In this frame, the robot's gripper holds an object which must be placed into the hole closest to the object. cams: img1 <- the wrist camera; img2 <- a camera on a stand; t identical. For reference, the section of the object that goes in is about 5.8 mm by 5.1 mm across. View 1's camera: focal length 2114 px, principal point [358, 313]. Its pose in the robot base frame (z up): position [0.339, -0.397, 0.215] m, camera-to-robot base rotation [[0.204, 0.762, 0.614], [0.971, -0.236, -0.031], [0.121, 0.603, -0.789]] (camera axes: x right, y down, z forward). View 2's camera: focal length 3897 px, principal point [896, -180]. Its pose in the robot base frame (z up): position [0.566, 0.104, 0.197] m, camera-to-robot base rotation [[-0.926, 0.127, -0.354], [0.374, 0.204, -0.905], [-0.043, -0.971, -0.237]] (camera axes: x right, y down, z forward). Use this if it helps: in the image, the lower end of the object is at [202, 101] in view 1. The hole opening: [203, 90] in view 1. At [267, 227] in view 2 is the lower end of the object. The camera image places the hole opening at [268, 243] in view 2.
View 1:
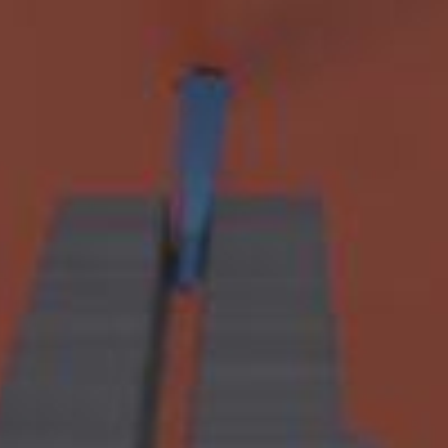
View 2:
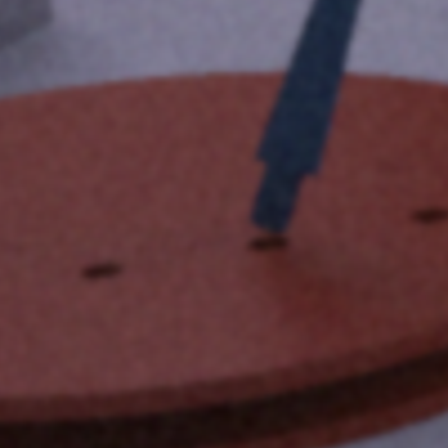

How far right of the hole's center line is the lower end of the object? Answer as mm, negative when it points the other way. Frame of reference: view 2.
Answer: 0.1
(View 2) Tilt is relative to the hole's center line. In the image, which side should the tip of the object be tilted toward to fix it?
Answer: Right
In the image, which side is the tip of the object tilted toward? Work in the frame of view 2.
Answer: Left
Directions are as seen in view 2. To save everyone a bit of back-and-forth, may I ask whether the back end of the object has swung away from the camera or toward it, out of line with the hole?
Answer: Away
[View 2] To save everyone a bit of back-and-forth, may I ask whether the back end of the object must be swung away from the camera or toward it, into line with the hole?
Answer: Toward
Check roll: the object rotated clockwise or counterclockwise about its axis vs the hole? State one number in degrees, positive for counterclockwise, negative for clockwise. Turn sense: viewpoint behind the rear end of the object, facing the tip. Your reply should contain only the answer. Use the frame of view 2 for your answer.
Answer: -20.8
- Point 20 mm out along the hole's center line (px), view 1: [216, 190]
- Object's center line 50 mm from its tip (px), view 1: [193, 203]
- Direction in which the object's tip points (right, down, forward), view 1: [-0.06, -0.28, 0.96]
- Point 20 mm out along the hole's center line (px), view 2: [256, 108]
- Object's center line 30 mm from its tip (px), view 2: [329, 27]
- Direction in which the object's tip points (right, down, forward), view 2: [-0.31, 0.95, 0.11]
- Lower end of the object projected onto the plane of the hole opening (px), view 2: [268, 242]
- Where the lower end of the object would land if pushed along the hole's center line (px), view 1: [201, 90]
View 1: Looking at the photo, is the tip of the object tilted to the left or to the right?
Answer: To the right.
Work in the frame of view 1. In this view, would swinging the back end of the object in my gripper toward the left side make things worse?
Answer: Yes
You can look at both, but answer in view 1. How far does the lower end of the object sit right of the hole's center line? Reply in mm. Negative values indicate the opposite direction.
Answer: -0.3
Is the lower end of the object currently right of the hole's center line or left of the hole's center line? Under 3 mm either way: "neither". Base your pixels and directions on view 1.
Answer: neither
